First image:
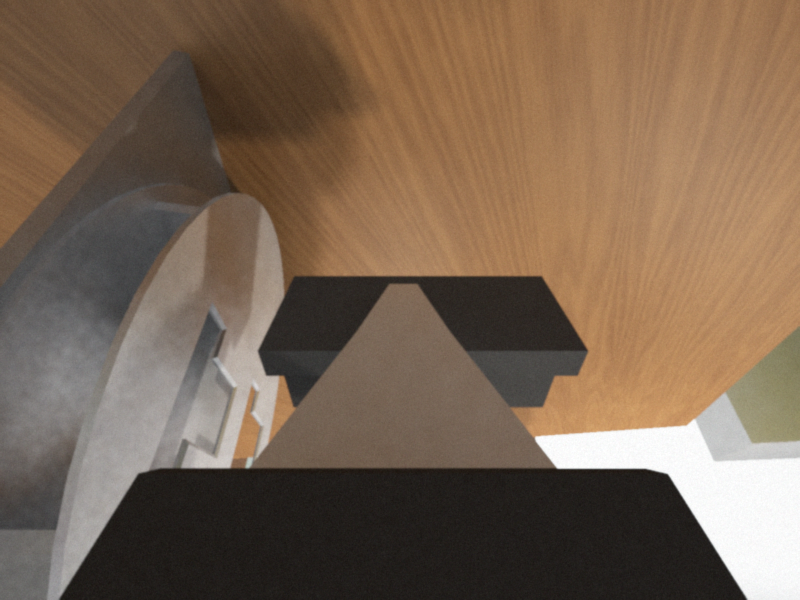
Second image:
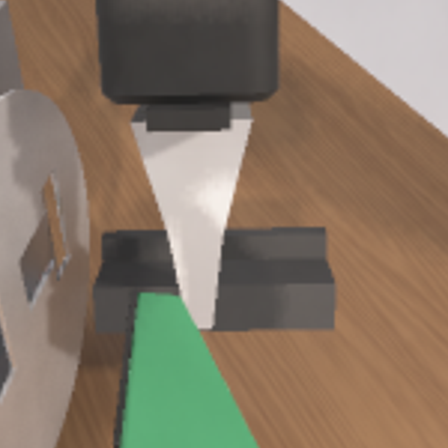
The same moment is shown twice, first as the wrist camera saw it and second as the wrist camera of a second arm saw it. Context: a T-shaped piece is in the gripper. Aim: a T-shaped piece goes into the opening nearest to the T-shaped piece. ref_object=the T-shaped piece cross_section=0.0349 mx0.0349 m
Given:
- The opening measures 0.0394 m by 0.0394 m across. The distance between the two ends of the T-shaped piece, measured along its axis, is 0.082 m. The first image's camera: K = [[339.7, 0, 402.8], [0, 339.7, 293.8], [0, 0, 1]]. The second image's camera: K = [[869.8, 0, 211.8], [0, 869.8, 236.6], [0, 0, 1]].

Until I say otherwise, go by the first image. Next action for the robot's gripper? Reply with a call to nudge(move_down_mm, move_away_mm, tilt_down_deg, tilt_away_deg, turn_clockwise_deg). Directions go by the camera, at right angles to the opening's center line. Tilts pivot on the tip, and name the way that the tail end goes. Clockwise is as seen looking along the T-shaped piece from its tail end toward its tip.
nudge(16.3, -6.5, 4, 10, -21)
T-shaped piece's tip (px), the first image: [290, 351]
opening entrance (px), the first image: [209, 402]
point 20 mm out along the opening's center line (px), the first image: [283, 406]
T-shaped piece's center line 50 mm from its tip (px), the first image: [447, 351]
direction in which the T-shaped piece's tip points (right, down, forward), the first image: [-1.00, 0.00, 0.00]
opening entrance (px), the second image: [44, 248]
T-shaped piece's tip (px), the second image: [100, 291]
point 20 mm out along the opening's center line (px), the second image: [99, 253]
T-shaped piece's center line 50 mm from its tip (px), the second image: [240, 289]
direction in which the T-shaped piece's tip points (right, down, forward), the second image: [-1.00, 0.02, 0.02]
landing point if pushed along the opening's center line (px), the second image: [51, 286]
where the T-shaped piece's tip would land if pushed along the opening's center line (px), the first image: [228, 346]
